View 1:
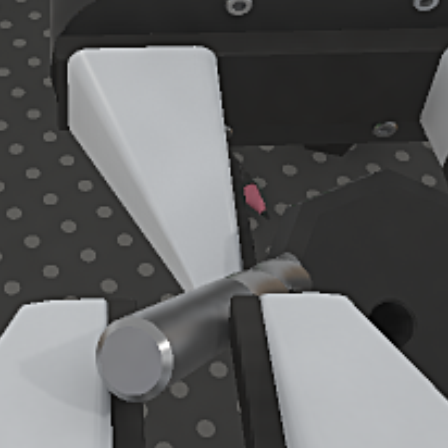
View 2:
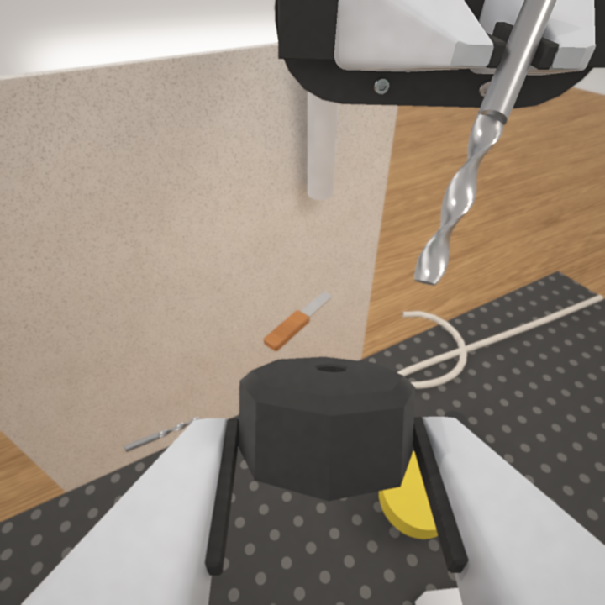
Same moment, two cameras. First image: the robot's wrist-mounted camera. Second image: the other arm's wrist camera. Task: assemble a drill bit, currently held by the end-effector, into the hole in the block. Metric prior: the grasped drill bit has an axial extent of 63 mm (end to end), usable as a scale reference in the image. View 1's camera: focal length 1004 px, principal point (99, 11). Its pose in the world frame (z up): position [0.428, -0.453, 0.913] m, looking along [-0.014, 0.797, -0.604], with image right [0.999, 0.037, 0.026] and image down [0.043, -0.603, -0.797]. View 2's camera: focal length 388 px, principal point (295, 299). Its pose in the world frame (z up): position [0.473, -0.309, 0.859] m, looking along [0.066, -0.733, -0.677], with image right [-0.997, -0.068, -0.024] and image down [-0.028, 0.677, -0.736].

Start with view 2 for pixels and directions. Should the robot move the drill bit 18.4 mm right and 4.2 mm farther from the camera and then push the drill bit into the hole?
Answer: No. That move goes the wrong way. Tilt the drill bit's rear end 20 degrees left and 9 degrees closer to the camera, pivoting on its leading end. Shift the drill bit 18.4 mm left and 4.2 mm farther from the camera. Then slide it straight in.
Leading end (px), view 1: (295, 273)
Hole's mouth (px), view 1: (391, 325)
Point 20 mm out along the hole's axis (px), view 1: (436, 335)
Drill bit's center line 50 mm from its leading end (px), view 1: (184, 332)
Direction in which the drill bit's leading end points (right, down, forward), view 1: [0.36, 0.14, 0.92]
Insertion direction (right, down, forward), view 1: [0.00, 0.24, 0.97]
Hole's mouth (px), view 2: (331, 367)
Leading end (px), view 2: (424, 282)
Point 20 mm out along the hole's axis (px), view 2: (334, 277)
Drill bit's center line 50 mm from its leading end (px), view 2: (519, 52)
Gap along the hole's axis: 19.6 mm
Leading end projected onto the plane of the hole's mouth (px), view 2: (420, 379)
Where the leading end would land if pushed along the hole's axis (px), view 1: (270, 272)

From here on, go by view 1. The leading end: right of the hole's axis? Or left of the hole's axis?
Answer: Left

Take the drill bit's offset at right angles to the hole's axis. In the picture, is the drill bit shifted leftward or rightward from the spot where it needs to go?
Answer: It's shifted leftward.
